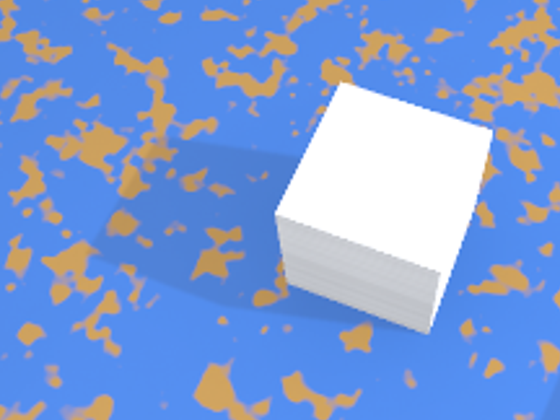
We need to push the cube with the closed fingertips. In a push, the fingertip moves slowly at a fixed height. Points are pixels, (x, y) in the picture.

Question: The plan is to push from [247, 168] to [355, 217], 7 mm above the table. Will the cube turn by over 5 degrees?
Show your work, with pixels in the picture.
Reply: In the picture, it goes mostly right.
The center of mass is at [385, 210]. Projected to the push's height, it's at [384, 230].
The push's line passes through the center of mass.
Pushing right, through the center of mass, slides it with almost no turn.
Answer: No
